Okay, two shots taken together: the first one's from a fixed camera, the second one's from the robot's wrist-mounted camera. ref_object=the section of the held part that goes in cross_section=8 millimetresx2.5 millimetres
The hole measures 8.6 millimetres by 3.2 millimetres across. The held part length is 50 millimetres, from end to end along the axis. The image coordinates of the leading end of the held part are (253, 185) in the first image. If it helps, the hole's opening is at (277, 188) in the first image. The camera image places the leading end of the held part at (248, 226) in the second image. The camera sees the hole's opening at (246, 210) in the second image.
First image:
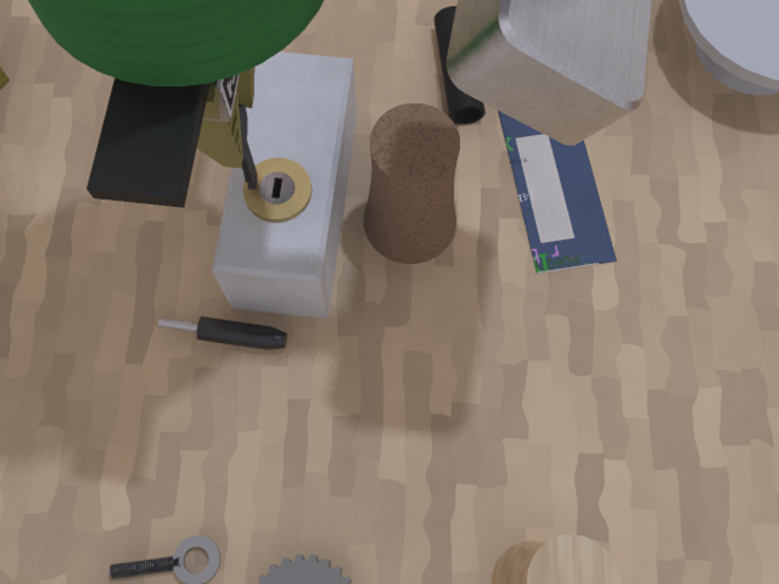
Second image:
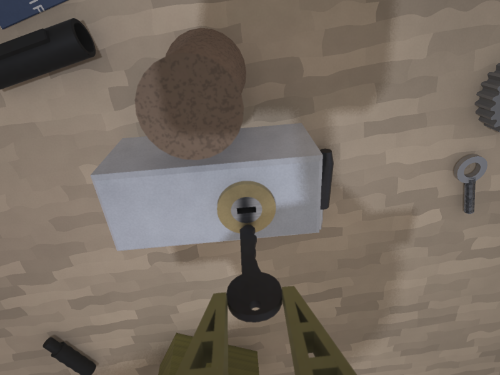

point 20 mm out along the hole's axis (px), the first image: (270, 163)
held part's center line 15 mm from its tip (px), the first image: (247, 167)
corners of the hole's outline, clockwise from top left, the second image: (236, 208), (255, 206), (256, 212), (237, 214)
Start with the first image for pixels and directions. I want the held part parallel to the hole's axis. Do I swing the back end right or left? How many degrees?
0°
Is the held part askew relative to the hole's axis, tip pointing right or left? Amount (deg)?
0°
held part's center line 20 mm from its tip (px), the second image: (250, 256)
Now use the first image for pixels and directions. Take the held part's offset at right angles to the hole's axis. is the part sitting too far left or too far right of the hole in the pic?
too far left
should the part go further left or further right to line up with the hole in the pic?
further right
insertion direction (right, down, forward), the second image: [-0.06, -0.48, 0.87]
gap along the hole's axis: 0 mm
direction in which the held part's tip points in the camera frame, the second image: [-0.06, -0.48, 0.87]
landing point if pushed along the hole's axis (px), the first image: (253, 185)
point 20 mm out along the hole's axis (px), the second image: (249, 238)
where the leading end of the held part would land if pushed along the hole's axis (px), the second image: (248, 226)
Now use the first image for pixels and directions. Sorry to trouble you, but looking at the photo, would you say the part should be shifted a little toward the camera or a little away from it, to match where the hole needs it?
toward
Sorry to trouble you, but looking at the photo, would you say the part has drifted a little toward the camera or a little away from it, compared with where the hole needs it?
away
